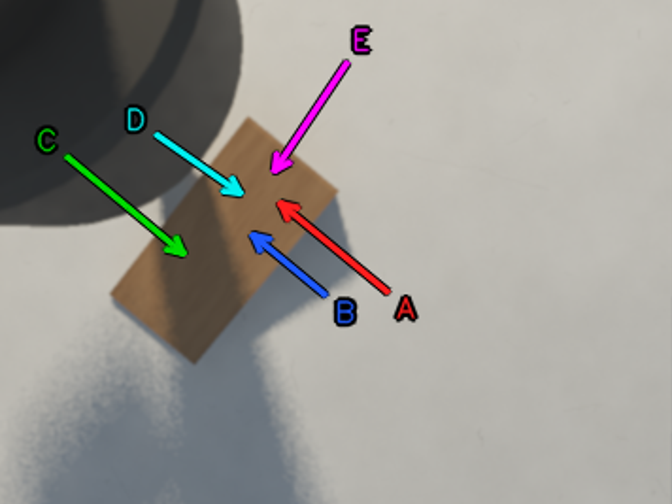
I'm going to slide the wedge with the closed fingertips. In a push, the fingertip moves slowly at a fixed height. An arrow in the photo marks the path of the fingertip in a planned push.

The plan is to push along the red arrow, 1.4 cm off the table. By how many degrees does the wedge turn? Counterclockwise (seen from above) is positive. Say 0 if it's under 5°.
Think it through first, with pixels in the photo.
The push goes from (387, 291) to (280, 203).
In the photo, it goes mostly left.
The center of mass is at (239, 221).
The push's line passes above the center of mass.
Pushing left, above the center of mass, turns it counterclockwise.
Answer: 16
